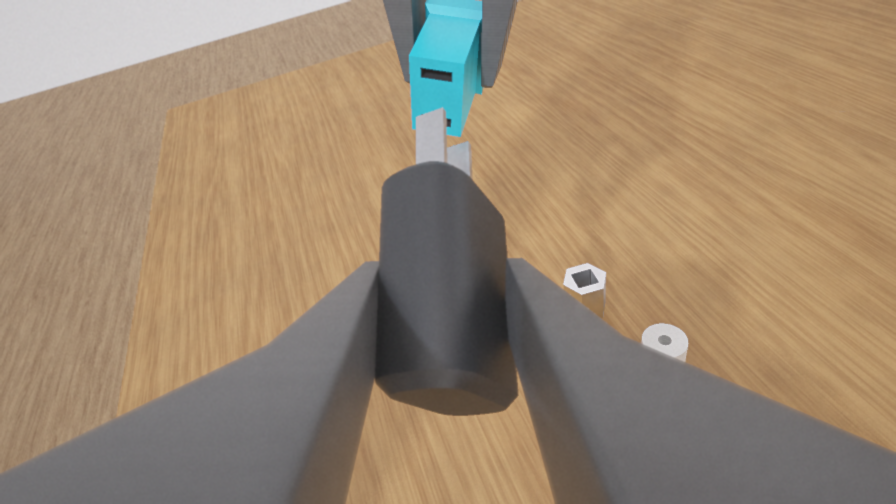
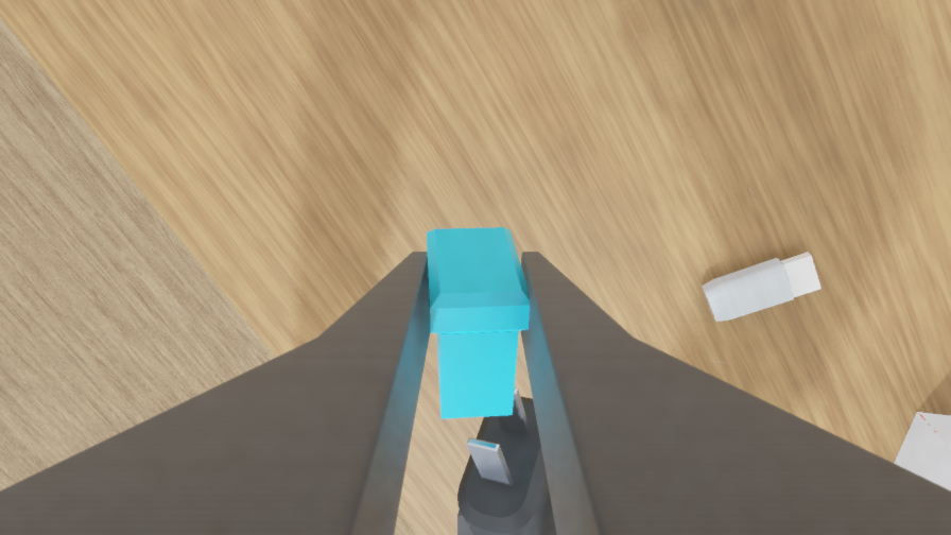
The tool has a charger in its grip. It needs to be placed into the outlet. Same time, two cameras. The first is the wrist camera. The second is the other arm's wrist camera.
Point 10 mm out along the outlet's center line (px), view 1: (425, 125)
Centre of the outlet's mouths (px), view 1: (436, 98)

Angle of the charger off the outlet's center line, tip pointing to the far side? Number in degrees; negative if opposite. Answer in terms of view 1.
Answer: -8

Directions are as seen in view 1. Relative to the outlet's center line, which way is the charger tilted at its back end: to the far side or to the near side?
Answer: Far side
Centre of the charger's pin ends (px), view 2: (492, 414)

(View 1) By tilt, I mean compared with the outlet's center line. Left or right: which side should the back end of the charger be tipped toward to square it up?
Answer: Left
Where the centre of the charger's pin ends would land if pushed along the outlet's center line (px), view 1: (454, 101)
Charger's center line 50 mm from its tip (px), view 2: (527, 510)

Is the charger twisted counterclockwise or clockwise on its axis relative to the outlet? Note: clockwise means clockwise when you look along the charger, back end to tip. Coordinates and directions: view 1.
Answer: Counterclockwise

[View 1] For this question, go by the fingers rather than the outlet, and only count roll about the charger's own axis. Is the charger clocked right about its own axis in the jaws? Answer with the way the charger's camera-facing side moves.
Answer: No
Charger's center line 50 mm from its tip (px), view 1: (450, 353)

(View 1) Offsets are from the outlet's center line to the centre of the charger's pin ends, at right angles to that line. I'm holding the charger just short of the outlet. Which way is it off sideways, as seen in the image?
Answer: Right.

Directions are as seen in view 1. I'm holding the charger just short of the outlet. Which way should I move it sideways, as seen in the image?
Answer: Left.
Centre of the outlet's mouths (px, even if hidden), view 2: (471, 376)
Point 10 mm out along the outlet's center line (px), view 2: (470, 414)

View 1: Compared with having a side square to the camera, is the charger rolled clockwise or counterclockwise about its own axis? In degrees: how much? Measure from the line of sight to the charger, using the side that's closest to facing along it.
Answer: Counterclockwise, 26°
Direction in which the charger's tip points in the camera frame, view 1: [-0.02, -0.90, 0.44]
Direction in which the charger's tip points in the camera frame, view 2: [-0.20, -0.68, -0.70]
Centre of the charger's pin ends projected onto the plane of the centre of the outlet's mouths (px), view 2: (494, 375)
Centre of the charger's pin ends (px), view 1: (444, 130)
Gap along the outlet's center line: 10 mm

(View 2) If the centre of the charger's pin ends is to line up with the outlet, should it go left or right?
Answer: Left

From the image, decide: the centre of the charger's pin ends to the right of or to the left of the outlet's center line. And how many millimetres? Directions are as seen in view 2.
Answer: Right, 4 mm
